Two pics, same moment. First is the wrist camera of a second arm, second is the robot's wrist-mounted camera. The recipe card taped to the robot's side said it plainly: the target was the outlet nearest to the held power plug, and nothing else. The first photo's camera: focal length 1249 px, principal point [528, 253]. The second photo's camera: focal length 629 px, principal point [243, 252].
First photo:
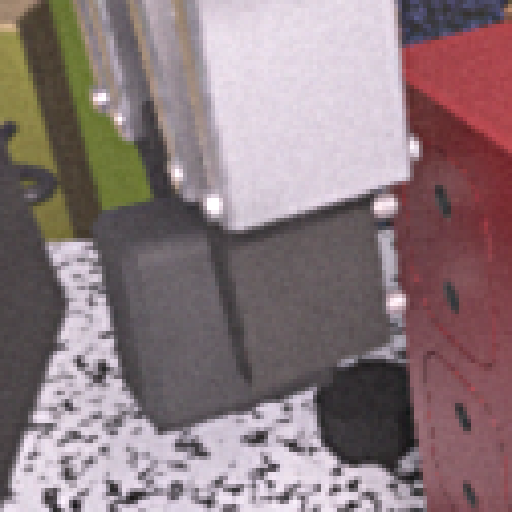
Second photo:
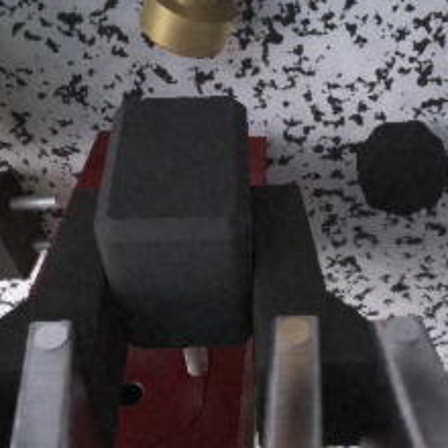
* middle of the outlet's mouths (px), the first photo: [447, 250]
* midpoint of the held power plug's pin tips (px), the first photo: [398, 252]
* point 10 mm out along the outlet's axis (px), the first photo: [394, 268]
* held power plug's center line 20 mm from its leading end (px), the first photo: [292, 280]
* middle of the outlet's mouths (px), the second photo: [138, 355]
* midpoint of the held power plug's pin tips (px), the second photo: [198, 329]
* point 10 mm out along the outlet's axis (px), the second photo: [132, 326]
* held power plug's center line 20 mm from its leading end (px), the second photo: [191, 269]
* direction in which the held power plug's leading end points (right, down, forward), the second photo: [0.02, 0.66, 0.75]
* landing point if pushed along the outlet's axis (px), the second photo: [199, 339]
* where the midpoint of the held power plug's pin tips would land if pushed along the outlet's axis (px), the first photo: [416, 246]

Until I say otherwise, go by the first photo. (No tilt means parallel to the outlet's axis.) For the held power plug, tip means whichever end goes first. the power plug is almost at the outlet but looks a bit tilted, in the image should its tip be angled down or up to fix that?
its tip should be angled up.

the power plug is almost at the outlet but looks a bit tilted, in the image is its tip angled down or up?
its tip is angled down.

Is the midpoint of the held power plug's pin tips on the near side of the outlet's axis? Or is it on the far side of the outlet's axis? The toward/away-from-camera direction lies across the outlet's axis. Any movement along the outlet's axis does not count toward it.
far side

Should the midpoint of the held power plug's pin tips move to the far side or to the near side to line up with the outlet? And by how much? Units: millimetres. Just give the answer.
13.3 mm to the near side

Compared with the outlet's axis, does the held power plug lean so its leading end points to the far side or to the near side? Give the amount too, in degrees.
2° to the far side

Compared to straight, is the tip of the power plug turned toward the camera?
No

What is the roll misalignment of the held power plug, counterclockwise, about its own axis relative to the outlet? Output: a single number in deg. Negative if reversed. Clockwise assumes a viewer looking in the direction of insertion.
+6

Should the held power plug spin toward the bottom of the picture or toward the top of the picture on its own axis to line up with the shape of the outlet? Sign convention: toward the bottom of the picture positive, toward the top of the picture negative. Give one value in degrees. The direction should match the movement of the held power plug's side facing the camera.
+6

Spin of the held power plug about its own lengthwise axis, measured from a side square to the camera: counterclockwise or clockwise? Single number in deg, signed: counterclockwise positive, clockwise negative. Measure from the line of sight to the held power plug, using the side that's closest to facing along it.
-25
